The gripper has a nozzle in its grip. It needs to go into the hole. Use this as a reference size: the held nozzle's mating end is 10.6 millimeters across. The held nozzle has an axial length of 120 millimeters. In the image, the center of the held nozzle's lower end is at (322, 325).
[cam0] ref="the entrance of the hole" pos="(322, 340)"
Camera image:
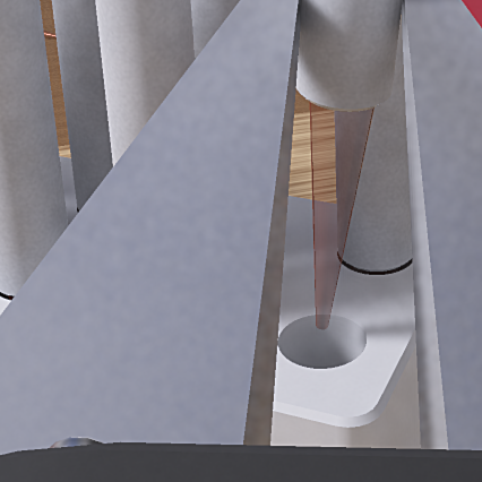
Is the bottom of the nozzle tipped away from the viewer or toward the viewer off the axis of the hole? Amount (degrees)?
away, 3.7°
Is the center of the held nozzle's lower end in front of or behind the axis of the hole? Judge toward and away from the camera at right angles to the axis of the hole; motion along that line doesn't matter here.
behind
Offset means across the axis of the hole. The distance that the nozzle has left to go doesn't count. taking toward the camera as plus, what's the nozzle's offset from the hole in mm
-1.6 mm
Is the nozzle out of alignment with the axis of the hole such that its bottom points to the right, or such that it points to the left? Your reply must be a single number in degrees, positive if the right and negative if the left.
-5.4
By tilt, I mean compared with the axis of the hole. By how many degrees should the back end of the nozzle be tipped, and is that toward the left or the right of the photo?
5.4°, toward the left.
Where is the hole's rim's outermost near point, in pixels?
(323, 368)
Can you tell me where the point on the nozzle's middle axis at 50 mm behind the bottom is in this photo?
(345, 66)
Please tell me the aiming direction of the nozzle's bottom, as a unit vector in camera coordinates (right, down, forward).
[-0.07, 0.89, 0.44]
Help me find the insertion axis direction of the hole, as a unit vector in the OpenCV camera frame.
[0.03, 0.92, 0.39]
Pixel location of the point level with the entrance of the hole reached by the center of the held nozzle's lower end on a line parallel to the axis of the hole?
(322, 334)
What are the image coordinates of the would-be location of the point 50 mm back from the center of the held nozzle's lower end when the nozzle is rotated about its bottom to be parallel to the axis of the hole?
(314, 57)
